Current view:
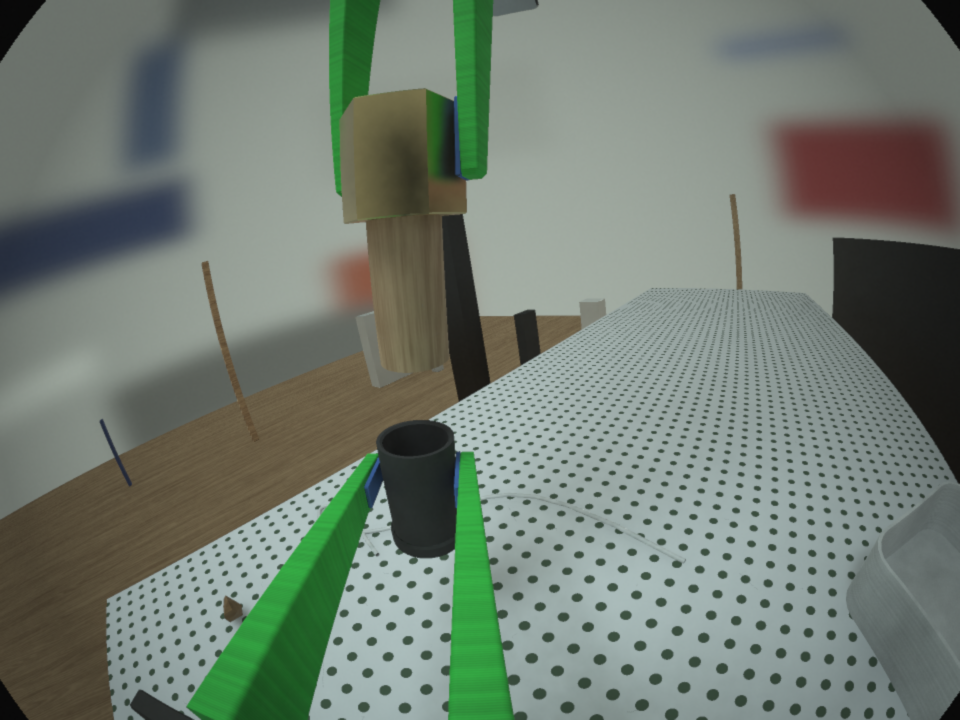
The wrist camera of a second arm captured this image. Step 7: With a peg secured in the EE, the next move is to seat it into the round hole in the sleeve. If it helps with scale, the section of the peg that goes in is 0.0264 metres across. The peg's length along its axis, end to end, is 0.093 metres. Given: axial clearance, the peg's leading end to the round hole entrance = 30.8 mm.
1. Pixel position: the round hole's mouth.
(414, 437)
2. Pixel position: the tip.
(414, 358)
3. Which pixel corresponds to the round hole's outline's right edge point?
(448, 433)
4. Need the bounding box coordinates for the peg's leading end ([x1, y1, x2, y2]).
[380, 346, 449, 372]
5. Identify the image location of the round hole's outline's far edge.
(413, 422)
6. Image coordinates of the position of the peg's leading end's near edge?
(416, 372)
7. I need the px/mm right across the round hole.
2.5
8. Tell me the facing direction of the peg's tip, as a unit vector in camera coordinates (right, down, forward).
[0.03, 0.91, 0.40]
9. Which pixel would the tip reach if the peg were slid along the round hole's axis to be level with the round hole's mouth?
(422, 430)
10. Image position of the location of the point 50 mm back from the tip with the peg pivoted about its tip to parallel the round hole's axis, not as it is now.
(406, 225)
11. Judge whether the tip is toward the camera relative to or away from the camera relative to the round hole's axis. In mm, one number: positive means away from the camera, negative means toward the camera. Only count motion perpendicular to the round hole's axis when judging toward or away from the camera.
+5.3
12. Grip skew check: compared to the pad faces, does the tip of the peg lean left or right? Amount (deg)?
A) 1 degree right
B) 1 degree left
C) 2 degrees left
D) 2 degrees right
C
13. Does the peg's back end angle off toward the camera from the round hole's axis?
yes
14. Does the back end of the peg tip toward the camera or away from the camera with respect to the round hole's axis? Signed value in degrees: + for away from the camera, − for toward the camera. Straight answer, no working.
-5
